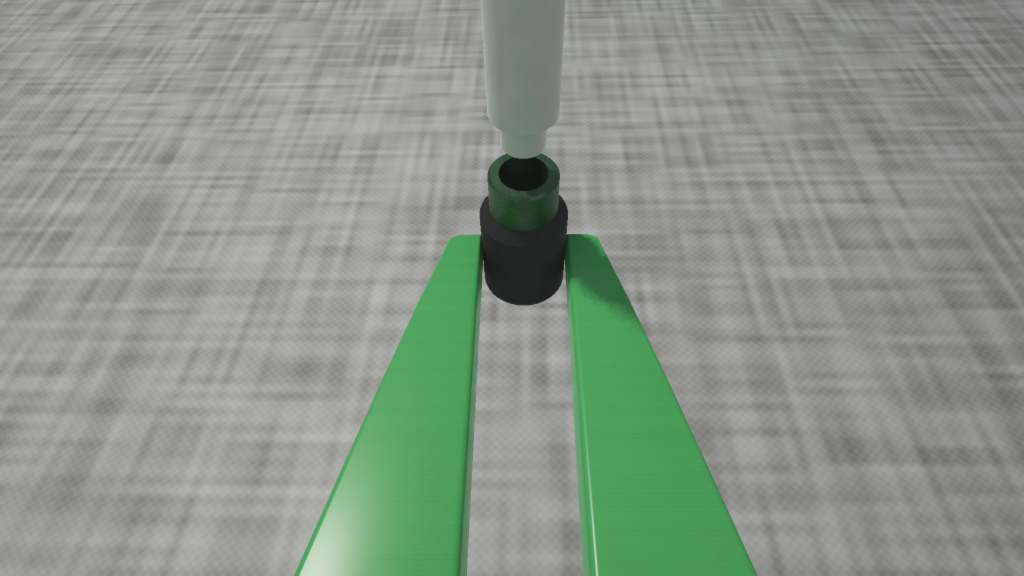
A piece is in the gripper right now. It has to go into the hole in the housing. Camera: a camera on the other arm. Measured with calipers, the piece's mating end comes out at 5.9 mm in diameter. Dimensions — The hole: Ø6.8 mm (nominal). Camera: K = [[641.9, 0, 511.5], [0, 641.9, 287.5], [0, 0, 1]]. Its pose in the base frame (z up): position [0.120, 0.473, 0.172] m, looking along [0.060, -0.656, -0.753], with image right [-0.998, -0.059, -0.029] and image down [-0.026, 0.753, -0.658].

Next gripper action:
It's lined up and straight, so slide it straight in.
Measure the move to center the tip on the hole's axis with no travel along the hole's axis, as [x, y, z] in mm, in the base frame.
[0.0, 0.0, 0.0]
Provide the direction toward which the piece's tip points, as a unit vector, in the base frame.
[0.02, -0.09, -1.00]
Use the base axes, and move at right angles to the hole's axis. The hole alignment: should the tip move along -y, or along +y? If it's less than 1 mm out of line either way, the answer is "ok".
ok
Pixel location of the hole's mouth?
x=523, y=172
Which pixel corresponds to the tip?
x=523, y=143
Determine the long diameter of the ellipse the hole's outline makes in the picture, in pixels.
50 px
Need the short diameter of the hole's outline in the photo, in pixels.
35 px
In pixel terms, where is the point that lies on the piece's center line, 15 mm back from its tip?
x=523, y=37
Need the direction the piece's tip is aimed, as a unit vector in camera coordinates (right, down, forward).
[0.02, 0.59, 0.81]
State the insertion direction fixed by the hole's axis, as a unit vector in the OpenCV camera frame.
[0.02, 0.59, 0.81]
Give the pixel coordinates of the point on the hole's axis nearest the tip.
x=523, y=143
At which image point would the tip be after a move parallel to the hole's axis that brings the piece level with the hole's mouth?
x=523, y=172
